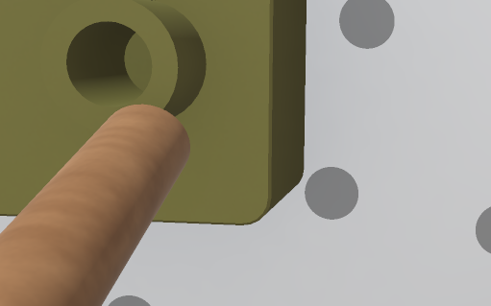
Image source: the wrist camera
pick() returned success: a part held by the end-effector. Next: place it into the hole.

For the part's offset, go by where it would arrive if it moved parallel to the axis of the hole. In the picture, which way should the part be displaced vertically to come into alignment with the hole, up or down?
Up

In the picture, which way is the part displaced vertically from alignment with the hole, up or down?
Down

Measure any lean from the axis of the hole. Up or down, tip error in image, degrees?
Up 17°

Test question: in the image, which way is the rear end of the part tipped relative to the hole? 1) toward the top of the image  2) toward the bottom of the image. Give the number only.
2

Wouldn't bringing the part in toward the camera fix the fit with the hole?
No

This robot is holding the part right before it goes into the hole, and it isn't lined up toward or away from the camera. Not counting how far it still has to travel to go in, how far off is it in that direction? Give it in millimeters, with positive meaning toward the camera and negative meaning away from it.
+4 mm

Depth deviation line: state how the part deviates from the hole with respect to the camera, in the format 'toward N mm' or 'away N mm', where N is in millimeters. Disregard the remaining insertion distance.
toward 4 mm
